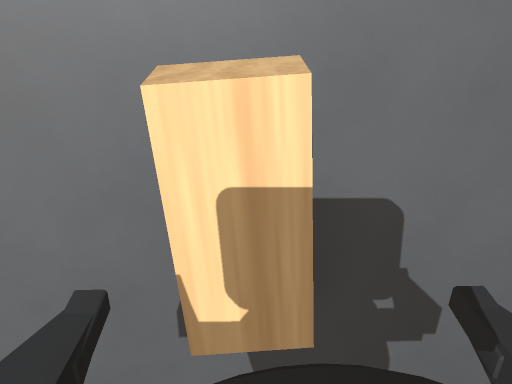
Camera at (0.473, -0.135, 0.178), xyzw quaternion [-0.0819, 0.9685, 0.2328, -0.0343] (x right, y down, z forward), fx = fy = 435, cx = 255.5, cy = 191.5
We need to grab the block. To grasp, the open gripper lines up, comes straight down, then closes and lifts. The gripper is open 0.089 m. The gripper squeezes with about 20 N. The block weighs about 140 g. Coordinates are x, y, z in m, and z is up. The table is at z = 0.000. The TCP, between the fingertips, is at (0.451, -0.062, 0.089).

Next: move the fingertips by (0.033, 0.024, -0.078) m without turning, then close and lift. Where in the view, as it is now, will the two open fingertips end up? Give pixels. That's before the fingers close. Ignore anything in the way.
(79, 211) and (283, 210)

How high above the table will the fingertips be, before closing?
0.011 m

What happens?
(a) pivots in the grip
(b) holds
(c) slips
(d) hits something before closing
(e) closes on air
d
